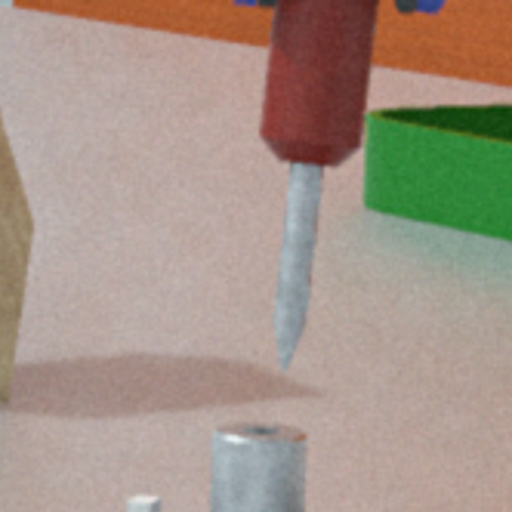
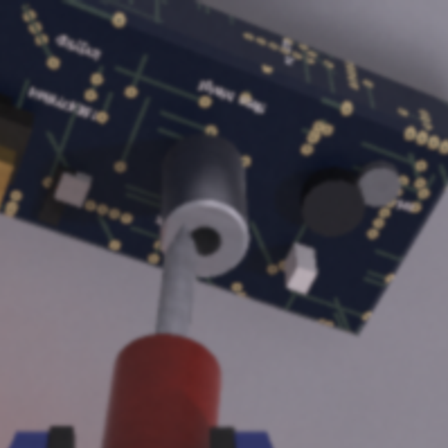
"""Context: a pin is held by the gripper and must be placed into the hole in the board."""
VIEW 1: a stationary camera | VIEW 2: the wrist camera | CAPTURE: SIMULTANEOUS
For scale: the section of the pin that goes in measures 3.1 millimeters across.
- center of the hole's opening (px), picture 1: [260, 430]
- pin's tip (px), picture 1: [283, 371]
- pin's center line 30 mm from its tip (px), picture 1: [321, 45]
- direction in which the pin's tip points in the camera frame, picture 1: [-0.12, 0.98, 0.18]
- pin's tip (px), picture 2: [184, 225]
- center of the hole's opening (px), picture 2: [204, 241]
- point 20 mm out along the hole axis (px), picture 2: [207, 357]
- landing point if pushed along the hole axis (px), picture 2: [184, 189]
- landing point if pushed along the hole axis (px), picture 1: [280, 443]

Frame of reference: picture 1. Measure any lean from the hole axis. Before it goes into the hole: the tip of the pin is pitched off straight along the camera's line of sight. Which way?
Toward the lens

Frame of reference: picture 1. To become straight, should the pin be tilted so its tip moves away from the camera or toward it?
It should be tilted so its tip moves away from the camera.

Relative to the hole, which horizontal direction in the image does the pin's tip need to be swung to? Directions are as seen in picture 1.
Right

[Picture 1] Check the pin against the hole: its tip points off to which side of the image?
Left

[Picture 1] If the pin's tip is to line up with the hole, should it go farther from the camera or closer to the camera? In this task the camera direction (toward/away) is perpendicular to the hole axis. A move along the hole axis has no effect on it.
farther

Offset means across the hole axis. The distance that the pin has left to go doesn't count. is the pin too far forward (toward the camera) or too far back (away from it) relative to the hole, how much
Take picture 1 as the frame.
too far forward, 6 mm
